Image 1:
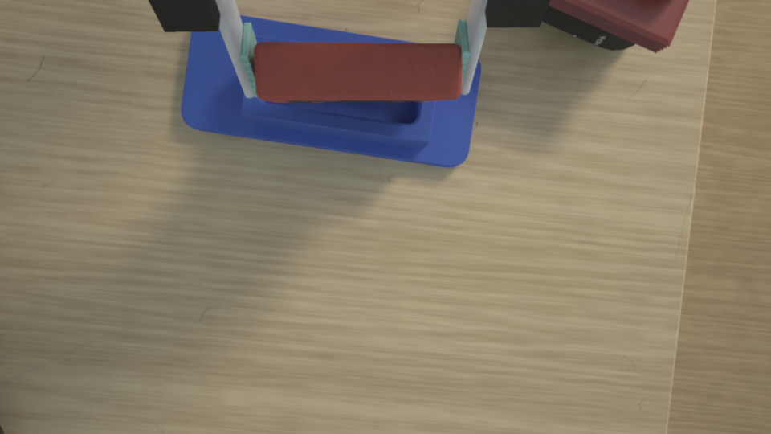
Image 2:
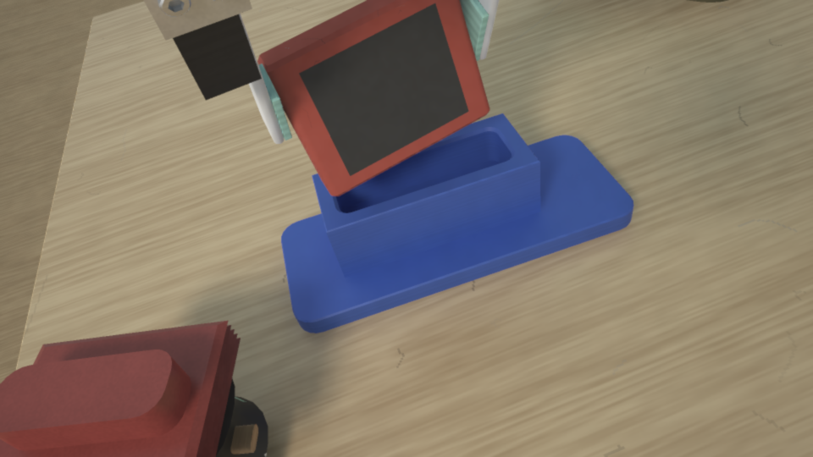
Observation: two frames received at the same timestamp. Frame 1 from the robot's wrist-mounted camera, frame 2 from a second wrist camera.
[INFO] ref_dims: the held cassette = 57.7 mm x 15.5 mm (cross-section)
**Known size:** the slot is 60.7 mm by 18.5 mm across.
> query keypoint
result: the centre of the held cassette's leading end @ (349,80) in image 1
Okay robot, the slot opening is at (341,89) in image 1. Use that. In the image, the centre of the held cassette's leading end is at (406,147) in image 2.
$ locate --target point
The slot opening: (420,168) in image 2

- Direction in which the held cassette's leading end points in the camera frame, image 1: [-0.13, -0.19, 0.97]
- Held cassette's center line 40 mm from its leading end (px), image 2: (359,31)
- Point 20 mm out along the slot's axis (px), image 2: (410,120)
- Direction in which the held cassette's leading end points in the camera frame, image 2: [0.34, 0.73, 0.59]
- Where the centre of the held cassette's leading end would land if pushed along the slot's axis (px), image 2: (412,173)
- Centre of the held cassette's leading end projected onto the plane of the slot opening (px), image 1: (350,86)
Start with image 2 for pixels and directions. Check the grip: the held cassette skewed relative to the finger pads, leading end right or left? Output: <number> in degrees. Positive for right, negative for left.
+6
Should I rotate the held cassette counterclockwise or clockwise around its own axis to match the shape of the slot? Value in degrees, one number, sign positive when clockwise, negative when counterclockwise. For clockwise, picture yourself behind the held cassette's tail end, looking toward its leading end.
+9
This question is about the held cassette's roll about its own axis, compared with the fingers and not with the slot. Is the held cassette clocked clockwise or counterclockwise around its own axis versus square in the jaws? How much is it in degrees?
Clockwise, 1°
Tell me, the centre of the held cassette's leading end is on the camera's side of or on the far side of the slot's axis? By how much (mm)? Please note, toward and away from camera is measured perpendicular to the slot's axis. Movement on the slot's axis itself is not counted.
Camera's side, 1.9 mm
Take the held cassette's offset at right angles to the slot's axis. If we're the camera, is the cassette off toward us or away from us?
toward us
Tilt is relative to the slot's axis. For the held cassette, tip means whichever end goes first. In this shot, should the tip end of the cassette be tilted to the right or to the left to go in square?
It should be tilted to the left.
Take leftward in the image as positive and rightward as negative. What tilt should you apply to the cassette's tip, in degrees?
8°
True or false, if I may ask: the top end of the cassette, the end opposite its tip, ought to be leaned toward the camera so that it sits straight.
True
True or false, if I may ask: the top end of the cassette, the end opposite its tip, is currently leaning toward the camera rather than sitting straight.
False
